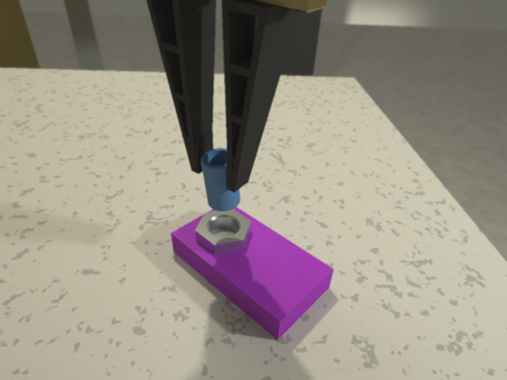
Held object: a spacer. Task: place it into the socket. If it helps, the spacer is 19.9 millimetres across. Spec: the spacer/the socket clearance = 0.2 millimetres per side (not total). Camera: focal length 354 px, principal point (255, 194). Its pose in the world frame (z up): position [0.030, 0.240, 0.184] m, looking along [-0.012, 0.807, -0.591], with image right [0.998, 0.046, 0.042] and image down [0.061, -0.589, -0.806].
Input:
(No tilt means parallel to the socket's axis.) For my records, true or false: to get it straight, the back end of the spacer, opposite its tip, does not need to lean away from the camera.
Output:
False

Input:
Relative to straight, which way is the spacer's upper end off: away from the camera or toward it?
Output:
Its upper end is off toward the camera.

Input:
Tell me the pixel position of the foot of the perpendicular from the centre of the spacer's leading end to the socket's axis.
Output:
(223, 193)

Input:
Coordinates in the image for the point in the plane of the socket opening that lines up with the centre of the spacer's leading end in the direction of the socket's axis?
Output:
(224, 232)

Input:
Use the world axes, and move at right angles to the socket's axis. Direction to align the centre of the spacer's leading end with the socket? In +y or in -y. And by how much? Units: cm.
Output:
+y, 0.7 cm

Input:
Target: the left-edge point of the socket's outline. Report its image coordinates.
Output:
(208, 225)

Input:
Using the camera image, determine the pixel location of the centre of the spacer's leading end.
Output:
(224, 200)

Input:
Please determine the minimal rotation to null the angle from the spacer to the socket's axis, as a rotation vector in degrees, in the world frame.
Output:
[-5, 4, 0]

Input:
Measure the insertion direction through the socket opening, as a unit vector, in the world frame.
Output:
[0.00, 0.00, -1.00]

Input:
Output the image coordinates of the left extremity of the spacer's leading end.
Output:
(207, 201)

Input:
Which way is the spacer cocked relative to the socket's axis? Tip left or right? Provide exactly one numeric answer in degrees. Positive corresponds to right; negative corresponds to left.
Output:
+4.8

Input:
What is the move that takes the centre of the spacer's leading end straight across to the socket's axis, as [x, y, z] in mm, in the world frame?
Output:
[-1.3, 6.9, 0.0]

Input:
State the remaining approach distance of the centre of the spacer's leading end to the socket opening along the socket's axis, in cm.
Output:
2.7 cm

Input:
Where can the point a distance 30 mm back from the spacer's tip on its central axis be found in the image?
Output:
(219, 159)

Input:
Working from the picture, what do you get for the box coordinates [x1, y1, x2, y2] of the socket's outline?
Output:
[208, 215, 238, 235]

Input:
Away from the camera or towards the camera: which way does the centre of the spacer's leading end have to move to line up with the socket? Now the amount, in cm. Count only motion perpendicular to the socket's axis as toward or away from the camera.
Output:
away, 0.7 cm

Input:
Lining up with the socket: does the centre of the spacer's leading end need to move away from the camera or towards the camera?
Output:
away

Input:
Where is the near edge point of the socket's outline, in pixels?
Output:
(223, 235)

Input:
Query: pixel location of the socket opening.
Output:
(223, 225)

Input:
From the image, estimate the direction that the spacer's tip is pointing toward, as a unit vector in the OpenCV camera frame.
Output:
[0.04, 0.76, 0.65]

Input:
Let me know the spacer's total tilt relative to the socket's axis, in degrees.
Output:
6.3 deg
